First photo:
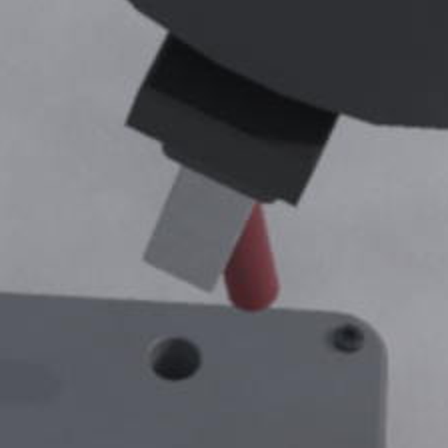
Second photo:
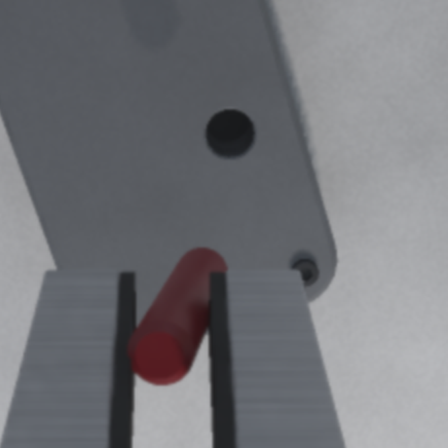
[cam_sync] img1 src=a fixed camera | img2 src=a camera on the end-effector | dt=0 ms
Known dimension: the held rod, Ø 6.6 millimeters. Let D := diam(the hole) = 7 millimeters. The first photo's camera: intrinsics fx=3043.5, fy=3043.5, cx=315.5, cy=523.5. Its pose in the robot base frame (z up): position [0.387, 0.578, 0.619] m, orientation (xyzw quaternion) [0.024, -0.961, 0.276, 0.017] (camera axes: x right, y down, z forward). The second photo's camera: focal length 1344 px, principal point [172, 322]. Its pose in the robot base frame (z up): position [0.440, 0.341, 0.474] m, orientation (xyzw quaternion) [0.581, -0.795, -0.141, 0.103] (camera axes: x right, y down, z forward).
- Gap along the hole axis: 26.2 mm
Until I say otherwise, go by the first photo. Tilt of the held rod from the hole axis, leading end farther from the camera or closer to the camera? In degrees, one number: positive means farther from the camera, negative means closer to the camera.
4
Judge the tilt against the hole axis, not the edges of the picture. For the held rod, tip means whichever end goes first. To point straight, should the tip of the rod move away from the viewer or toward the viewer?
toward
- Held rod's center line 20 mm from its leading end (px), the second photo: [185, 306]
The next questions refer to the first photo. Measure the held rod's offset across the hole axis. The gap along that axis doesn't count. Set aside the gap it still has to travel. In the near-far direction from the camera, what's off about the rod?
It's too near the camera.
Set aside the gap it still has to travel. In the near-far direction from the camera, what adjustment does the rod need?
Move it farther from the camera.
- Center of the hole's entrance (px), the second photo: [230, 133]
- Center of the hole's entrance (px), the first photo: [174, 358]
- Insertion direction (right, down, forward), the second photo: [0.00, -0.34, 0.94]
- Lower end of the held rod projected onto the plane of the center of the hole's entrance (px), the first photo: [248, 410]
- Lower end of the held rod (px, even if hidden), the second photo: [202, 271]
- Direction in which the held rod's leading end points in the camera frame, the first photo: [0.10, 0.46, 0.88]
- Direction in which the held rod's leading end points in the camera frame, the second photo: [0.12, -0.23, 0.97]
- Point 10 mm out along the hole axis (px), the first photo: [175, 314]
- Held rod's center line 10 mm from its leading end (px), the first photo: [244, 249]
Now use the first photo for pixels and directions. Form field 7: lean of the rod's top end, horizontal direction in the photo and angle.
Left, 9°
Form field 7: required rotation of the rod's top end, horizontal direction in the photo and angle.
Right, 9°
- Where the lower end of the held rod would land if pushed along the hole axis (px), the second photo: [199, 216]
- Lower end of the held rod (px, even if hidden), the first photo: [254, 293]
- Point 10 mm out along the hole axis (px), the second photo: [233, 149]
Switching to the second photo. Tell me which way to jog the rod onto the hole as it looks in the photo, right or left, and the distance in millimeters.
Right, 4.4 millimeters
